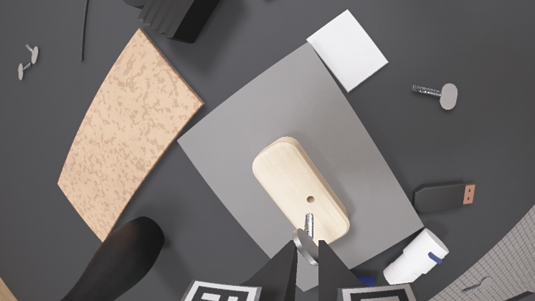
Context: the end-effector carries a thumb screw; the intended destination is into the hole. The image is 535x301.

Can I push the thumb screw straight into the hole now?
Yes. It's lined up and straight, so slide it straight in.
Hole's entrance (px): [310, 199]
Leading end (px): [309, 216]
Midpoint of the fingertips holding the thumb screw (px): [307, 249]
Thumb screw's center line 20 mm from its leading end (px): [308, 239]
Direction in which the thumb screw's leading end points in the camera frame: [-0.04, -0.22, 0.97]
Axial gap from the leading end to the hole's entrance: 0.018 m
